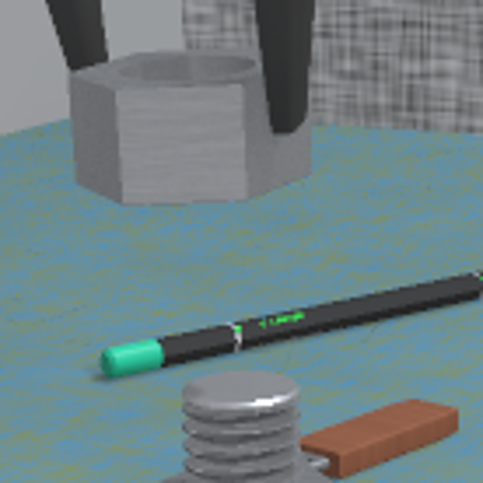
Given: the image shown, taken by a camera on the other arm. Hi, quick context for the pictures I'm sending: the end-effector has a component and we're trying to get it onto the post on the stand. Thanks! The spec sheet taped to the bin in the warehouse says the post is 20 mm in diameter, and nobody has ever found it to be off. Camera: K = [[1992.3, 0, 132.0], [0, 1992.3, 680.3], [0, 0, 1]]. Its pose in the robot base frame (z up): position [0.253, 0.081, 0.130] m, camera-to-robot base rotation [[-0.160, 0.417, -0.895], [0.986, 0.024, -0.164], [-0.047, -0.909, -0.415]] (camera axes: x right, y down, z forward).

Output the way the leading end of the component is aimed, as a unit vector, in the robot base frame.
[-0.04, 0.01, -1.00]

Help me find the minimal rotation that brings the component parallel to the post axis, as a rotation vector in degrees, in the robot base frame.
[-1, -2, 0]

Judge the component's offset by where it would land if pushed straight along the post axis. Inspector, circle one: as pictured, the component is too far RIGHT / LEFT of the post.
Left

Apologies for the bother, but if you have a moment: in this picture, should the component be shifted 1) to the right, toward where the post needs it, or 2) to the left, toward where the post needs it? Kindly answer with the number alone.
1

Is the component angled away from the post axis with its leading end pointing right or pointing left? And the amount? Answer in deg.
Right, 1°

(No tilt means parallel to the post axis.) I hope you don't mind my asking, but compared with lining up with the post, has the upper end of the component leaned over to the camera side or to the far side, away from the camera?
Camera side

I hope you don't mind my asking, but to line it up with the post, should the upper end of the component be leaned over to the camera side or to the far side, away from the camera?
Far side
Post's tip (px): [240, 386]
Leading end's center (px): [193, 179]
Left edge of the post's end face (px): [185, 388]
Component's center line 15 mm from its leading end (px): [188, 81]
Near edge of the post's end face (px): [241, 402]
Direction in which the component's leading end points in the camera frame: [0.07, 0.89, 0.45]
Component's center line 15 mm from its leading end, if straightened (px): [190, 80]
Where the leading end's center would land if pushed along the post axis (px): [200, 386]
